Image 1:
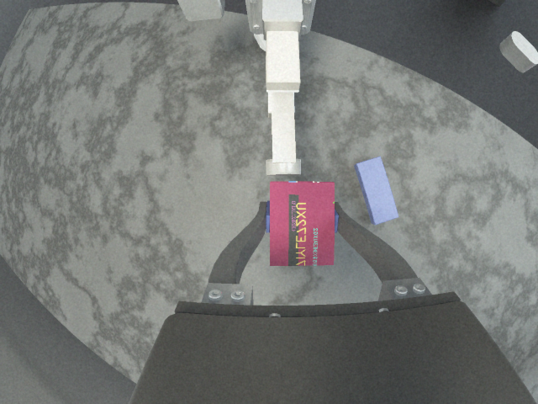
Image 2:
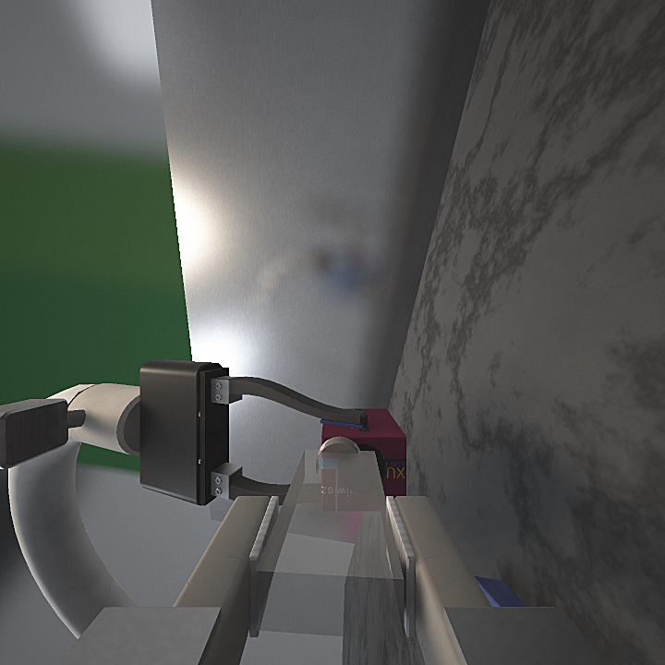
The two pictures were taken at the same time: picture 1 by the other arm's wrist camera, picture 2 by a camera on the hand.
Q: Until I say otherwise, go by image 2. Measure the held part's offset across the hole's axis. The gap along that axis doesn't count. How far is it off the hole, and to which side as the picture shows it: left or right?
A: 11 mm to the left
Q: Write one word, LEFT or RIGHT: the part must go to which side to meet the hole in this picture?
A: RIGHT
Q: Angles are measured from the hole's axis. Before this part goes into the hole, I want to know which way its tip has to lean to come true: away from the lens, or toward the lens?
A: Toward the lens
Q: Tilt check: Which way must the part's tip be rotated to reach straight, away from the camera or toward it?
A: The tip must be rotated 2° toward the camera.
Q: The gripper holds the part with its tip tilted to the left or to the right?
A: The tip is tilted to the right.
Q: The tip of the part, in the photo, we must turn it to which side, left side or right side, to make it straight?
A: left
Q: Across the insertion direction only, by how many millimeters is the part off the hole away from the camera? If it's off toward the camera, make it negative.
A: -10 mm
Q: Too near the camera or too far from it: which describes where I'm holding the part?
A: Too near the camera.
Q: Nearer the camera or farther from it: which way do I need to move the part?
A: Farther from it.
